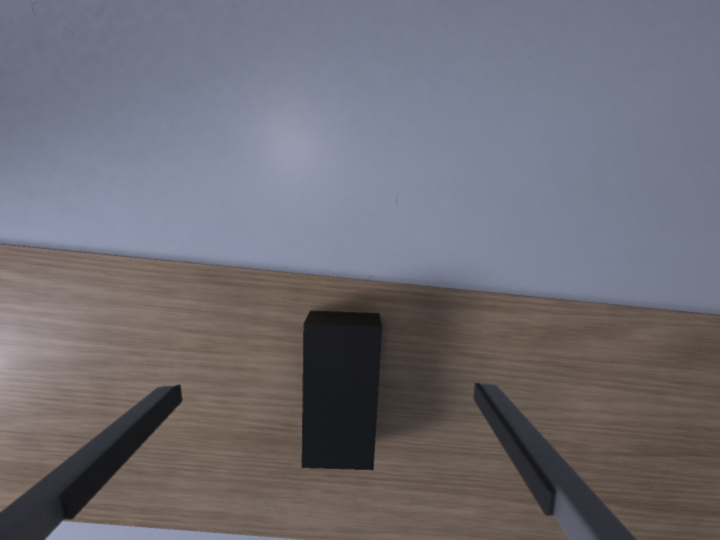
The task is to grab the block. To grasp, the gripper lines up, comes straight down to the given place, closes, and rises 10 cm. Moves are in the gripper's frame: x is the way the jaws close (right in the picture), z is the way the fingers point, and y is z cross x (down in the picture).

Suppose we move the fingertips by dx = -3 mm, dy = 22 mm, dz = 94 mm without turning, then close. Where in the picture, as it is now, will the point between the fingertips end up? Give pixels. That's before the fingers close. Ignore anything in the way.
[337, 340]

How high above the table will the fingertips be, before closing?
16 mm

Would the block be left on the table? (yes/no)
no

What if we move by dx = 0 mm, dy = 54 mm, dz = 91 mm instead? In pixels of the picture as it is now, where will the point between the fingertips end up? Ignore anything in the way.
[343, 388]

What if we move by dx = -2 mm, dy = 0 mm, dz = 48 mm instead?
[333, 336]

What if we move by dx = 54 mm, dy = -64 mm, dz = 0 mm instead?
[504, 195]
